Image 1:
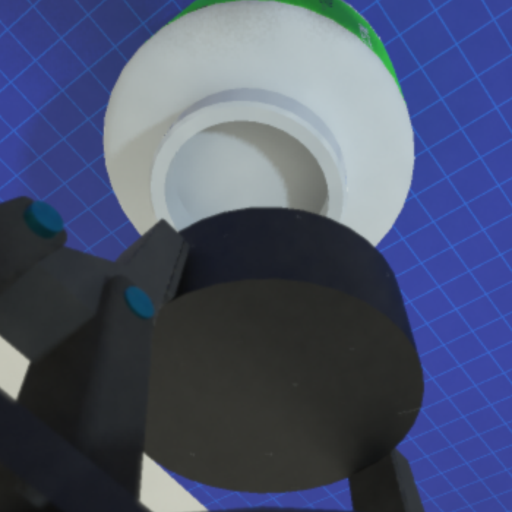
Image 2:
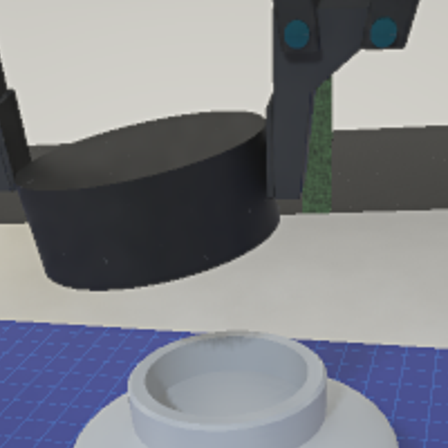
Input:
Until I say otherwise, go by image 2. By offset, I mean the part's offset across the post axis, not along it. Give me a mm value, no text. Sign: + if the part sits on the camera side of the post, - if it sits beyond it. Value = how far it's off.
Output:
-4

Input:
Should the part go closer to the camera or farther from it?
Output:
Closer

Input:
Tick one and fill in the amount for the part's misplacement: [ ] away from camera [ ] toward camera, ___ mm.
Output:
Away from camera, 4 mm

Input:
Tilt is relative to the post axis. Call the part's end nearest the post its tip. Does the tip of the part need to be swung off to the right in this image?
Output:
No.

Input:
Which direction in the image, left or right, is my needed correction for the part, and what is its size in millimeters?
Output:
Right, 13 mm
